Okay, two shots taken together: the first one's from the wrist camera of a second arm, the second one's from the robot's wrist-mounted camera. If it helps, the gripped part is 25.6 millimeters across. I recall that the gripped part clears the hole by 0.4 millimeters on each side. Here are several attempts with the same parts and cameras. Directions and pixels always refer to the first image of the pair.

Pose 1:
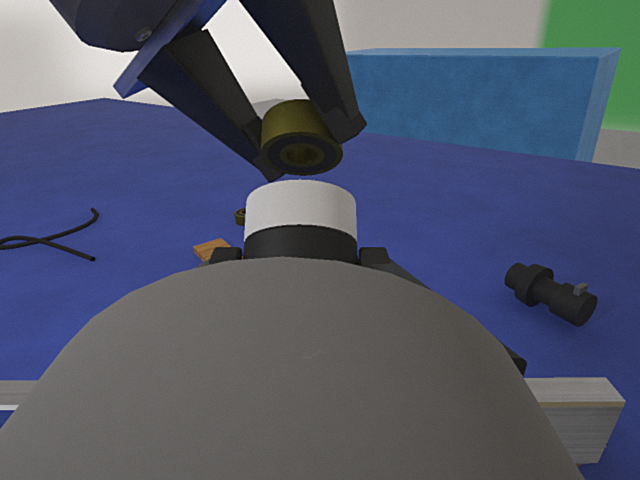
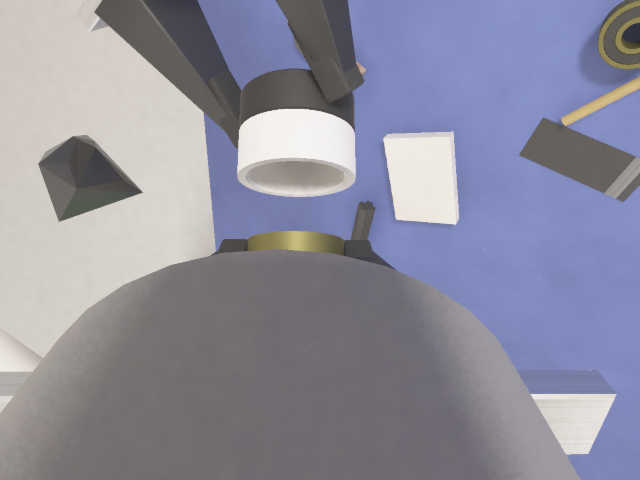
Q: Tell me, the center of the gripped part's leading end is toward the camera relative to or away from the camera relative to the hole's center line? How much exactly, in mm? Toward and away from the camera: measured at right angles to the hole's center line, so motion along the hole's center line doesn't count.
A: 0.0 mm
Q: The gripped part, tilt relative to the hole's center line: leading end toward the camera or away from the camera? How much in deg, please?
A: 0 degrees
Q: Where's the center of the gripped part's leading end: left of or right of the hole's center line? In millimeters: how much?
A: 0.0 mm

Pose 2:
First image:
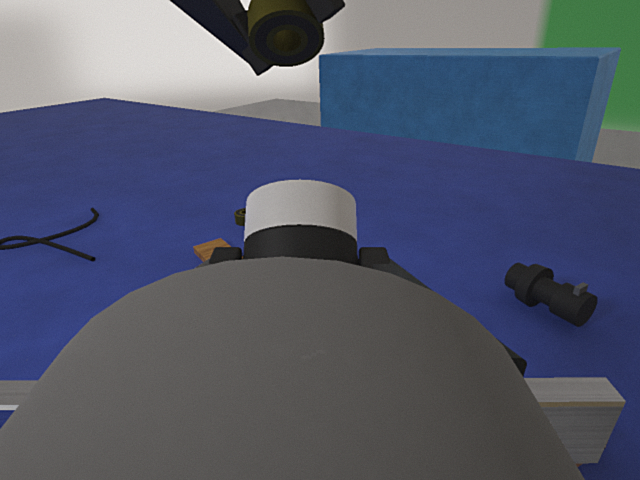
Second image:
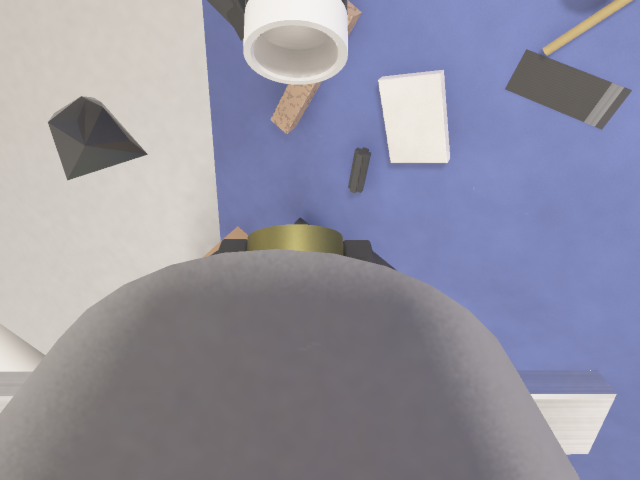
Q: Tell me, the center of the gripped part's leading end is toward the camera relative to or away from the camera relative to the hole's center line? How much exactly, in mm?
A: toward, 3.8 mm
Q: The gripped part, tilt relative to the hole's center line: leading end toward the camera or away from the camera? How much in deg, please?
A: away, 2 degrees
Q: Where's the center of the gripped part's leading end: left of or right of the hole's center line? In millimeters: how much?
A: left, 5.5 mm

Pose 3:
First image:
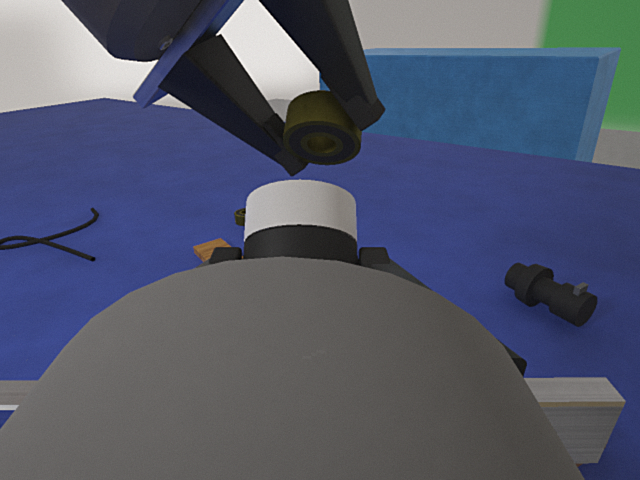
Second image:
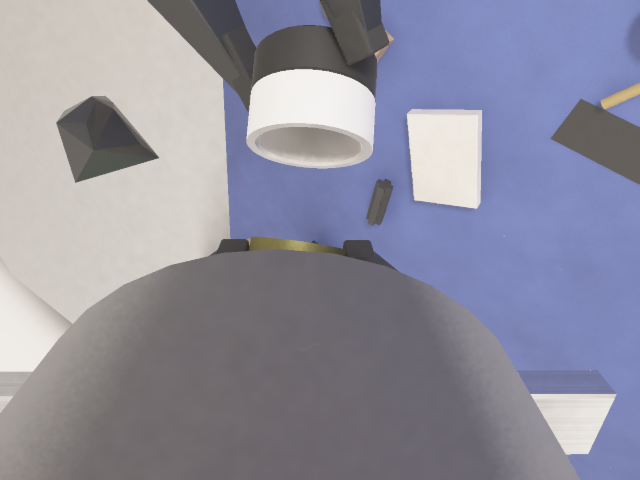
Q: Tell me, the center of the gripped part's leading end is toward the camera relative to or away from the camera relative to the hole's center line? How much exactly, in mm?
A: away, 4.1 mm
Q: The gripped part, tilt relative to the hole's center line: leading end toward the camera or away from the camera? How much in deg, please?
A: 0 degrees
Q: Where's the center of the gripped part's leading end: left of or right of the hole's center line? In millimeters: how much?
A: right, 6.3 mm

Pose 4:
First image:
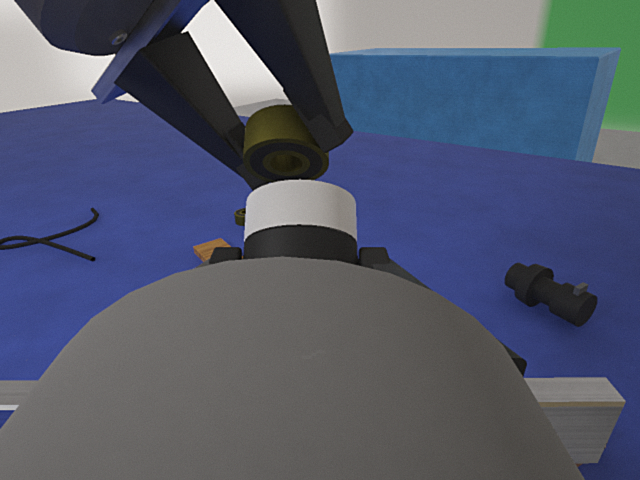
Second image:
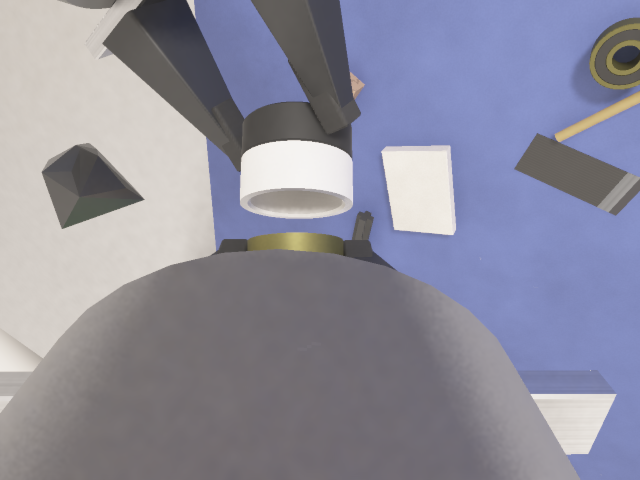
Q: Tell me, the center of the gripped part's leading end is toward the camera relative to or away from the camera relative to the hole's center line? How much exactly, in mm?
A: toward, 4.1 mm
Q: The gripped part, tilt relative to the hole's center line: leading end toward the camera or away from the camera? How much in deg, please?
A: toward, 1 degree
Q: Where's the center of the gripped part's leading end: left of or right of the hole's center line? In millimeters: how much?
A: left, 4.7 mm
